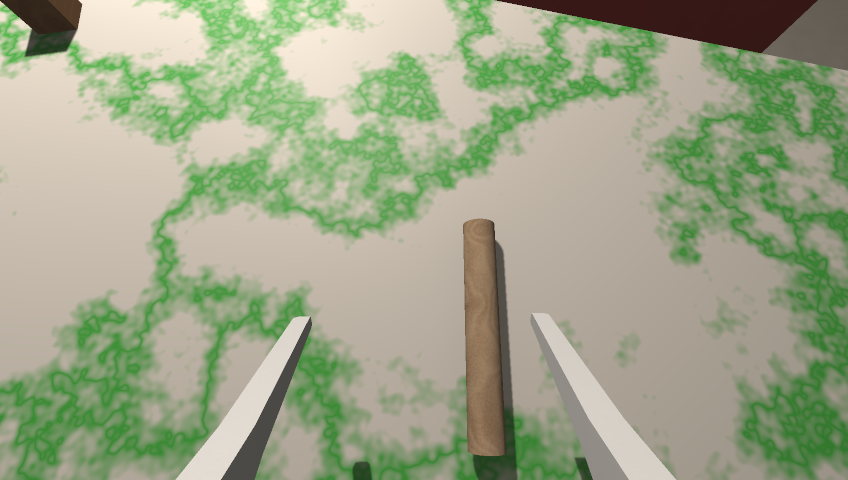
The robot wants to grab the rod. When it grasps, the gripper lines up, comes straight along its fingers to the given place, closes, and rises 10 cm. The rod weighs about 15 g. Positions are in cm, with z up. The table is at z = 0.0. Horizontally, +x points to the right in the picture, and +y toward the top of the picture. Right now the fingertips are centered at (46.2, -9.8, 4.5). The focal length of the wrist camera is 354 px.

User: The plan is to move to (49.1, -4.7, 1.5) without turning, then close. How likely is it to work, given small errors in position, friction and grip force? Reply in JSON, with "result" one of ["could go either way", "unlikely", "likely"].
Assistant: {"result": "could go either way"}
